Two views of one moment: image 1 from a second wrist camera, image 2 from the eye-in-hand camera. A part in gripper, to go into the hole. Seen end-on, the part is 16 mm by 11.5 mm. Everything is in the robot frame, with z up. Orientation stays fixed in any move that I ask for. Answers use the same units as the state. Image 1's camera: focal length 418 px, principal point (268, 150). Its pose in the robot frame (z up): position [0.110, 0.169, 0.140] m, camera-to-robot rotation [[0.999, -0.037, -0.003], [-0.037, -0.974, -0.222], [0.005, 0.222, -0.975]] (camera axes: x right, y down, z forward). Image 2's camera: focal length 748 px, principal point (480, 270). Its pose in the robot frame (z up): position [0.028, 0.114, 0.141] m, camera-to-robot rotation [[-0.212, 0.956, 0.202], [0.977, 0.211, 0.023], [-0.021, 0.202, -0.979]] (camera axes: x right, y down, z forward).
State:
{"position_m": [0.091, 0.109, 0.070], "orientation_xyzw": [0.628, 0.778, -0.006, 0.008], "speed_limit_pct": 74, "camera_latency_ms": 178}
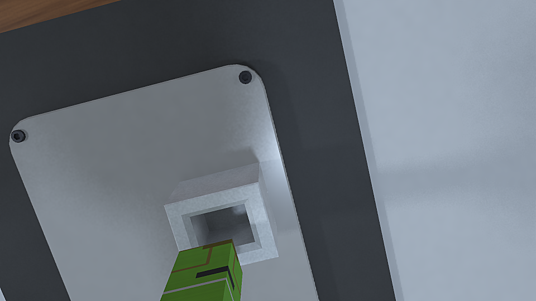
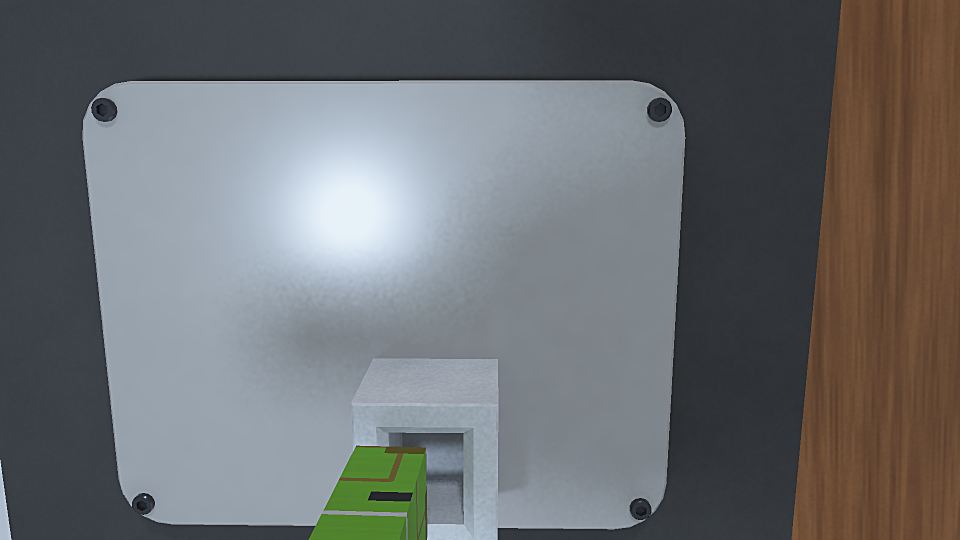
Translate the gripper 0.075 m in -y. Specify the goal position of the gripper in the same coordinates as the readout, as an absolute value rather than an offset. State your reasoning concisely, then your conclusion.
Now at [0.091, 0.109, 0.070]
Move by [0.000, -0.075, 0.000]
x: 0.091 + 0.000 = 0.091
y: 0.109 - 0.075 = 0.034
z: 0.070 + 0.000 = 0.070
Answer: [0.091, 0.034, 0.070]

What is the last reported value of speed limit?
74%

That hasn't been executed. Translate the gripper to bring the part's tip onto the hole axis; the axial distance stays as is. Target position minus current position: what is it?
[0.003, 0.005, 0.000]
